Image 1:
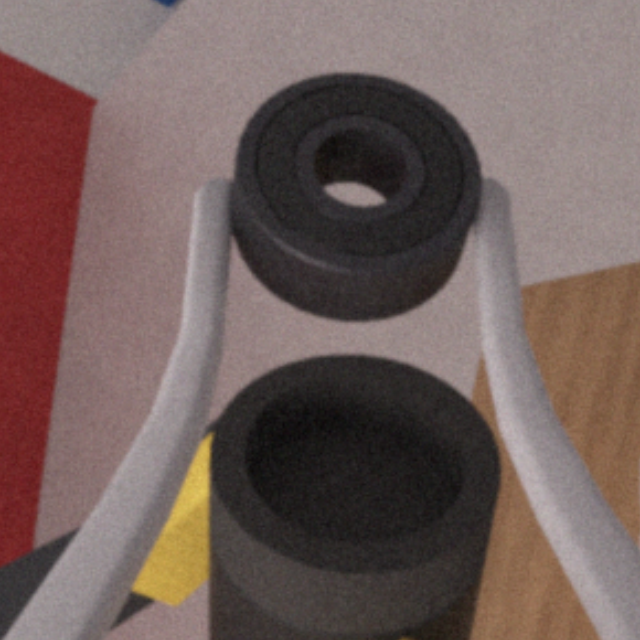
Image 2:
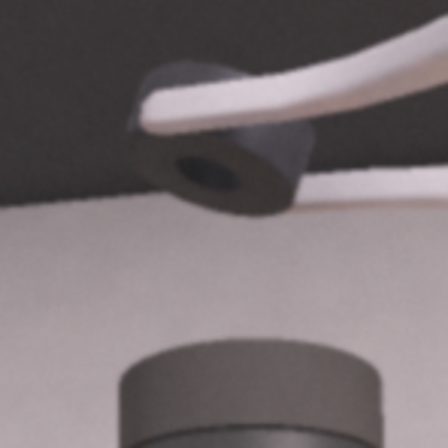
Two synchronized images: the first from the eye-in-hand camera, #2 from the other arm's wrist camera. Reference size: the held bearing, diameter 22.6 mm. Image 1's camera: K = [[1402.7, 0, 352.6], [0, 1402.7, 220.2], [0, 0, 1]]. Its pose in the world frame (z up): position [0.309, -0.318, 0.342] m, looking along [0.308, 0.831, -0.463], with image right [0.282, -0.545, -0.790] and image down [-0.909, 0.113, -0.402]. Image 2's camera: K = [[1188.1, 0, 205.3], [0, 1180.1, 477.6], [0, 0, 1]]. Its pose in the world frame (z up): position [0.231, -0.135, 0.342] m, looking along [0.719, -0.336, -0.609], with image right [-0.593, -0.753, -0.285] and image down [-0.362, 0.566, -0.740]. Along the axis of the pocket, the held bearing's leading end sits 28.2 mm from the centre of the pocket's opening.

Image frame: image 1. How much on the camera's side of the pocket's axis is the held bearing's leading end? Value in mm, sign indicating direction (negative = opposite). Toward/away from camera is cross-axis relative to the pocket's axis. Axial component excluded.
-4.0
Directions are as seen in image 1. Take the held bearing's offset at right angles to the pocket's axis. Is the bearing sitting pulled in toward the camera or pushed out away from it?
Pushed out away from the camera, 4.0 mm.
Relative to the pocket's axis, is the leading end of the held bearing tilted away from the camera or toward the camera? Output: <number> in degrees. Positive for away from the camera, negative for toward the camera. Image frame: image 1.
18
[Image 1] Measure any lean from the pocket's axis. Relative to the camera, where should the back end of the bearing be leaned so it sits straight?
Away from the camera
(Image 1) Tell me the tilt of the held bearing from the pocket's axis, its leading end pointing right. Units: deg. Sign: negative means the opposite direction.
-4
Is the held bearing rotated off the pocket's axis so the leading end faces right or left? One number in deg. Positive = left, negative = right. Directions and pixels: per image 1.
4
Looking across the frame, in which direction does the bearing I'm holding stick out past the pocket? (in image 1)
To the left.
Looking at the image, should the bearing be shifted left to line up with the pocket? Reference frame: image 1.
No
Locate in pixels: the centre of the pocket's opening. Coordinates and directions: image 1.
(356, 455)
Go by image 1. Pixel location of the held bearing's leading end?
(349, 219)
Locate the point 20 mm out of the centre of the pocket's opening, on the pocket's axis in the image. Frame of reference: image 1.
(370, 313)
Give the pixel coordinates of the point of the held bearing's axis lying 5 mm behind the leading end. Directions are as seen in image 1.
(355, 189)
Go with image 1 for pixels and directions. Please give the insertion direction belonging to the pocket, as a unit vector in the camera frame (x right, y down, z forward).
[-0.07, 0.79, 0.61]
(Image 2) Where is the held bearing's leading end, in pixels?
(208, 174)
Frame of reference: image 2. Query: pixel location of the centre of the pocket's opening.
(249, 387)
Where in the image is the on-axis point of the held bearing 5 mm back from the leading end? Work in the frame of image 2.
(220, 138)
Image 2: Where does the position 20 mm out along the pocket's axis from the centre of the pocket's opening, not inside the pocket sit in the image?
(248, 235)
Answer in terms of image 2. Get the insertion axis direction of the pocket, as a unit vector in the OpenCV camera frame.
[0.00, 0.96, -0.27]
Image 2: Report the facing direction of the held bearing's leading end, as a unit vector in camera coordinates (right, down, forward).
[-0.30, 0.94, -0.16]
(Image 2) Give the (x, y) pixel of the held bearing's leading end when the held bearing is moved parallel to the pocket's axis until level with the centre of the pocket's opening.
(208, 387)
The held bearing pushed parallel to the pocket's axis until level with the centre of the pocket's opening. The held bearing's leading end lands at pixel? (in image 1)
(332, 425)
